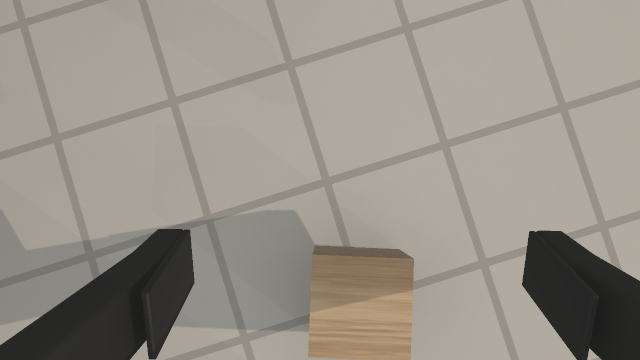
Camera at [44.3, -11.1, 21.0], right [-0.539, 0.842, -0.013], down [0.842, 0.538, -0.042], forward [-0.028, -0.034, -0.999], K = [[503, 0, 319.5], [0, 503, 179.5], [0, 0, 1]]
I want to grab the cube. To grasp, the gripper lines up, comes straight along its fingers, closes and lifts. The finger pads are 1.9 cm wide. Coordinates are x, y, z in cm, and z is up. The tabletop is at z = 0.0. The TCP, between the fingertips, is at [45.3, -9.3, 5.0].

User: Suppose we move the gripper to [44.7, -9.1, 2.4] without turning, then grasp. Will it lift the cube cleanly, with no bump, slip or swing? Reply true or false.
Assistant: true
